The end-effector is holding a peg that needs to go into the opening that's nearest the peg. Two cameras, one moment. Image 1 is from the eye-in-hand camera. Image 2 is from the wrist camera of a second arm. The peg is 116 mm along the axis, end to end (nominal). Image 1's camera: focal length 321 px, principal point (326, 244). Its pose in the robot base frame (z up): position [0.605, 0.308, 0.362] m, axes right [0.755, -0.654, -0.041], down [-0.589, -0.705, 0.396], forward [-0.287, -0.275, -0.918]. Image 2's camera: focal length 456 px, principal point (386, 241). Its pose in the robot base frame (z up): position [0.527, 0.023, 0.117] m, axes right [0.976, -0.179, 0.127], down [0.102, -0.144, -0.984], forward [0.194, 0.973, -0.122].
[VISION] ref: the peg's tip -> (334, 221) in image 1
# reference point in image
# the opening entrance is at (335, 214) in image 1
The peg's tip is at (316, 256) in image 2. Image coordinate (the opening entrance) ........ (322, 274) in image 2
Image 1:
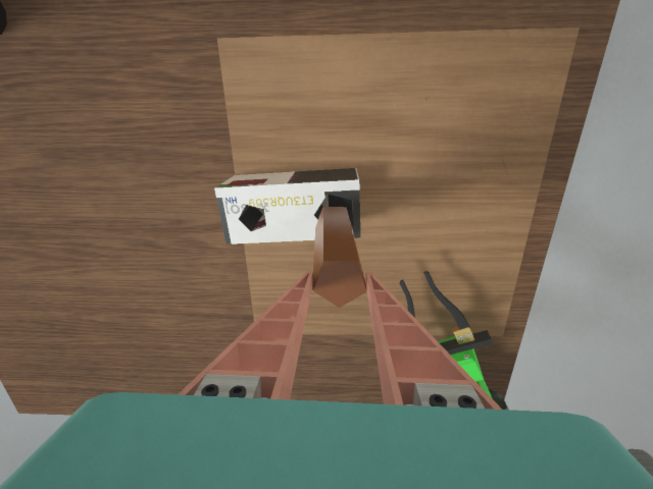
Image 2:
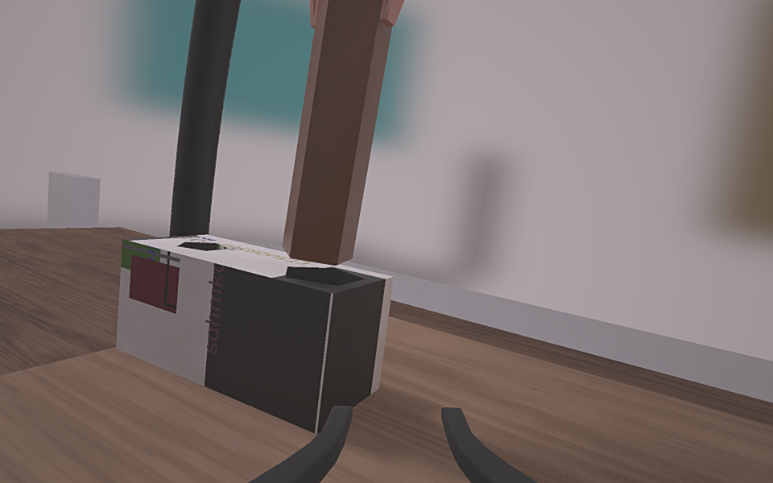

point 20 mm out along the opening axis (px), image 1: (335, 220)
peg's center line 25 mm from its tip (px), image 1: (335, 230)
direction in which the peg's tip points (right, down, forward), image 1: [-0.01, -0.39, 0.92]
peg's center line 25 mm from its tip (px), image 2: (324, 204)
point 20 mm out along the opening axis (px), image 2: (326, 233)
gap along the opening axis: 9.0 mm
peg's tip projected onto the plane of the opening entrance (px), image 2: (314, 275)
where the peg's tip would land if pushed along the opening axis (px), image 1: (334, 218)
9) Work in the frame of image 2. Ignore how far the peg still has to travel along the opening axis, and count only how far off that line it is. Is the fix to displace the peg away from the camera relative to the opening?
Yes
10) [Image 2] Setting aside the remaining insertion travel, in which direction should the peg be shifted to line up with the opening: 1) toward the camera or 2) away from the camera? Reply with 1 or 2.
2
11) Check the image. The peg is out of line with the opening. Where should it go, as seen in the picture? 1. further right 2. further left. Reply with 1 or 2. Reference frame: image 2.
1
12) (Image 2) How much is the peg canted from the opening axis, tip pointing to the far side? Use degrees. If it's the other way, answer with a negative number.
+1
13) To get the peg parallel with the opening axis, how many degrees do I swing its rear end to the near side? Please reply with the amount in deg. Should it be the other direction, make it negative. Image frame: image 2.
-1
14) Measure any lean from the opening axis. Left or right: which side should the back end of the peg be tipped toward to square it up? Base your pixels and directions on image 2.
Left
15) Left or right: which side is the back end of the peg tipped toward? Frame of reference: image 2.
Right
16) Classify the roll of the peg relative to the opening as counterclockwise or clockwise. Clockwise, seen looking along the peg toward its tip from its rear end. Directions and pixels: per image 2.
counterclockwise
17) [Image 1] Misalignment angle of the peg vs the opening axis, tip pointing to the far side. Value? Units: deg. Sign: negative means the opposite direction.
+1
